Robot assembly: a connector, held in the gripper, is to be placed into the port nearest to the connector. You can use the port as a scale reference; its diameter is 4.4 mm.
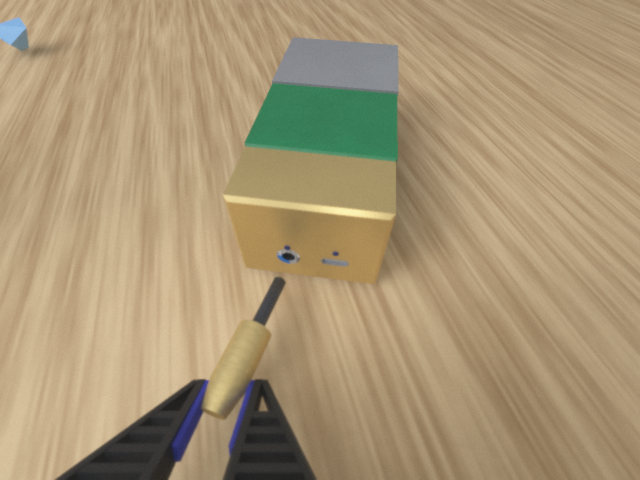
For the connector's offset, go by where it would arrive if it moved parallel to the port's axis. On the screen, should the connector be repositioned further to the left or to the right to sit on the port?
It should be repositioned further to the right.
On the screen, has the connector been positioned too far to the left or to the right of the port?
It has been positioned too far to the left.
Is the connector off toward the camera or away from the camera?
away from the camera
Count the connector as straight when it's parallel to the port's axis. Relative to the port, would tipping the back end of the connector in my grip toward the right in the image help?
Yes
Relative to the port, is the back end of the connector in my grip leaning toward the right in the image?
No
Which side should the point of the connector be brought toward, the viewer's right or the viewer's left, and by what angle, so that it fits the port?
The viewer's left, 11°
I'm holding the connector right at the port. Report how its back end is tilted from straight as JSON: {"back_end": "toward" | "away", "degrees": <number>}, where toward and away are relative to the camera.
{"back_end": "toward", "degrees": 3}
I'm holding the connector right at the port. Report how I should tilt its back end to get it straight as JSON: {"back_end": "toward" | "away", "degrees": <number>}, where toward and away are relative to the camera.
{"back_end": "away", "degrees": 3}
